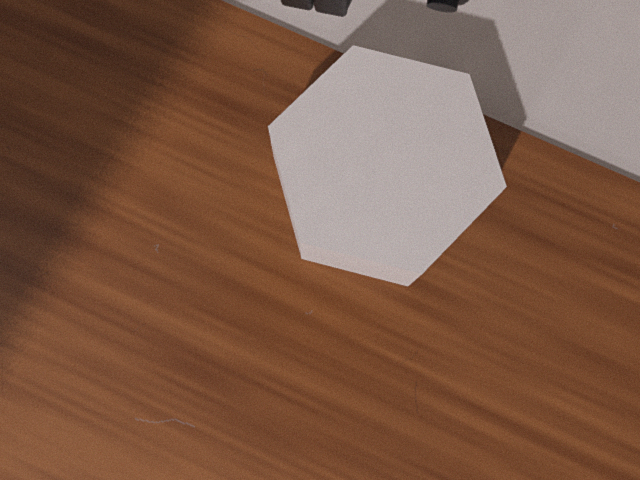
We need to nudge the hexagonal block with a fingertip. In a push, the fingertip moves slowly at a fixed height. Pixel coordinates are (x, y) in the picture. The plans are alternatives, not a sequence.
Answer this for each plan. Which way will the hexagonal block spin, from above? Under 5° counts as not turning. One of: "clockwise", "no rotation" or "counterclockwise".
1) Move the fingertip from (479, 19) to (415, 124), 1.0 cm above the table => no rotation
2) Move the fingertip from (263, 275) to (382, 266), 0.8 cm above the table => counterclockwise
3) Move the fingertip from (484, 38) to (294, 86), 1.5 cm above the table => counterclockwise
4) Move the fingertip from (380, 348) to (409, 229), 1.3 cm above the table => counterclockwise
